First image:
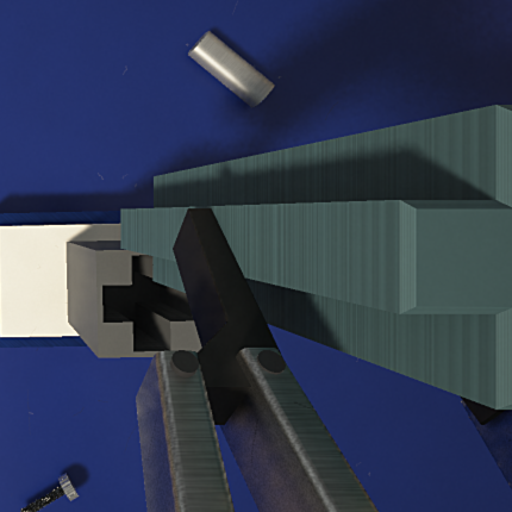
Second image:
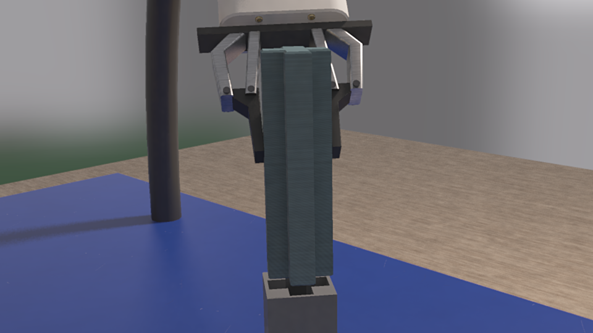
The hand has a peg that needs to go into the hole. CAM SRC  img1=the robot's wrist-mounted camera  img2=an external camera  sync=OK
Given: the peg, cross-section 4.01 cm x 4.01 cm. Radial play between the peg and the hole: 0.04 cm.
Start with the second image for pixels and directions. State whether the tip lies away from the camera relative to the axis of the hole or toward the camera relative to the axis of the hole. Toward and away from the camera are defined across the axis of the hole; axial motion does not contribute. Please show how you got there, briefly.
The second image: tip at (299, 273), hole at (298, 282)
The first image: tip at (171, 228), hole at (151, 303)
Let g be the gap along the axis, d the offset away from the second image's camera, and s the offset to the right in the second image
s ≈ 1.2 mm
In the second image it looks 5.8 mm out along the axis: 0.92 g + 0.39 d = 5.8
In the first image it looks -29.3 mm across the axis (down is positive): 0.93 d + 0.37 s = -29.3
Solving: g = 19.9 mm, d = -32.0 mm
=> toward
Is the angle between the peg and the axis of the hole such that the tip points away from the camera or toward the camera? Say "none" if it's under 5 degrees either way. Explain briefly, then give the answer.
If it were straight, the peg would be seen about 68° from end-on
It's seen about 68° from end-on
Its back end leans 68 - 68 = 0°
=> none
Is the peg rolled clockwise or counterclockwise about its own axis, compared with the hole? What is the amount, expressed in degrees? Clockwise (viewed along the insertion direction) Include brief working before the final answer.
Across its tip, its midline runs from (269, 275) to (329, 272)
Matched to the hole, that would run from (269, 275) to (329, 271)
So it's rolled about 1° clockwise
=> 1 degree clockwise
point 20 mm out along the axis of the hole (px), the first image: (167, 311)
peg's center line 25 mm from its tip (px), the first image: (198, 230)
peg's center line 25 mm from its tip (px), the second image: (299, 235)
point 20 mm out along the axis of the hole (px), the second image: (297, 255)
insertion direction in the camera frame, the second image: [0.02, 0.97, 0.24]
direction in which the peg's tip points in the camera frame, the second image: [0.02, 0.97, 0.24]
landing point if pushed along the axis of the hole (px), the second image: (300, 302)
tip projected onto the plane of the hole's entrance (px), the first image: (154, 227)
